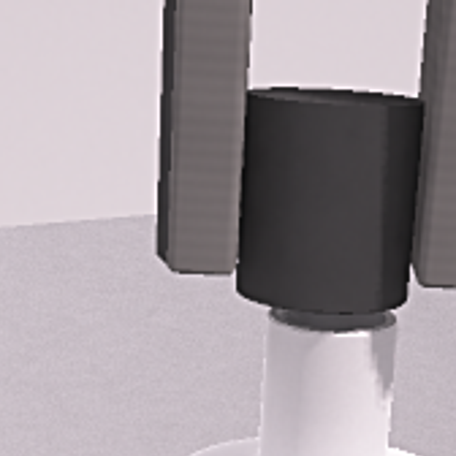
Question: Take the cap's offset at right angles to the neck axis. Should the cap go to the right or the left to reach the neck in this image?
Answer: The right

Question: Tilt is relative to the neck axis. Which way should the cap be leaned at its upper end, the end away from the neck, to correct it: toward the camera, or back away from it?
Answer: Toward the camera
